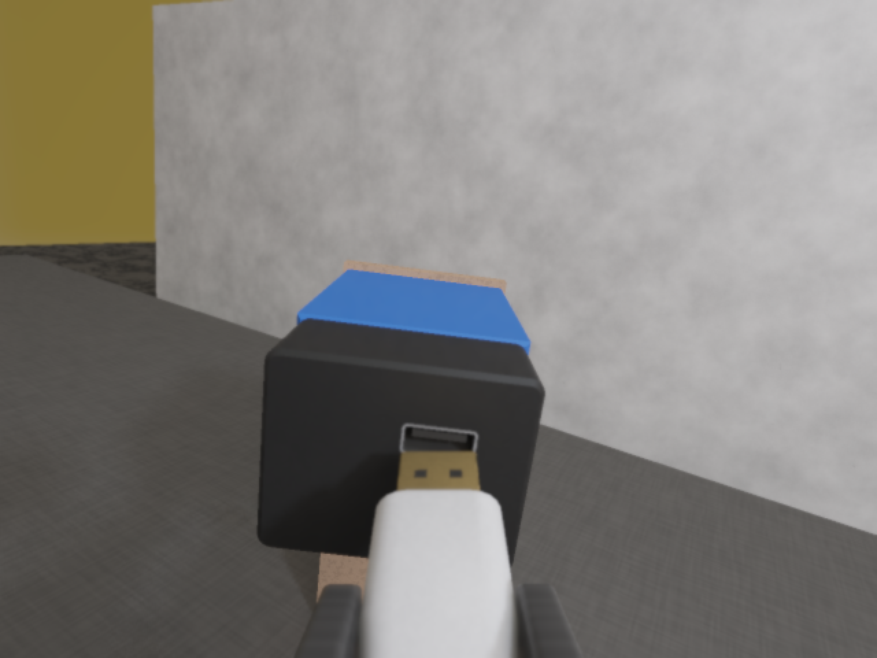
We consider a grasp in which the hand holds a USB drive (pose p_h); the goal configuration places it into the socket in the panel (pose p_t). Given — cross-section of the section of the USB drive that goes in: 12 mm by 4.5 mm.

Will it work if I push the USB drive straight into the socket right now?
No. Swing the USB drive's back end 8° to the near side, pivoting on its tip. Twist it 7° clockwise, as seen from its back end. Then slide it straight in.
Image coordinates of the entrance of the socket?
(438, 442)
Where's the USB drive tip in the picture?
(438, 462)
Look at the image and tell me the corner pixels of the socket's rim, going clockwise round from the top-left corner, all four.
(405, 425), (475, 434), (471, 459), (402, 450)
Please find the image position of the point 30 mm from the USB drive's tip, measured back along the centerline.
(438, 632)
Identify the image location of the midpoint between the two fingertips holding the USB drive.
(438, 612)
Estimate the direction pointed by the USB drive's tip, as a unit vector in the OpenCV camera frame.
[0.00, -0.39, 0.92]
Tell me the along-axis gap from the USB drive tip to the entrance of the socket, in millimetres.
6.9 mm
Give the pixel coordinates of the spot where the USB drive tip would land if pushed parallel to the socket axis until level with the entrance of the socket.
(438, 442)
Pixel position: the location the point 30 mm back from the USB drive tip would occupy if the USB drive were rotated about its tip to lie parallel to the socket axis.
(435, 603)
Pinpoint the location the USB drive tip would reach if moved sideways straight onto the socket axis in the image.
(438, 462)
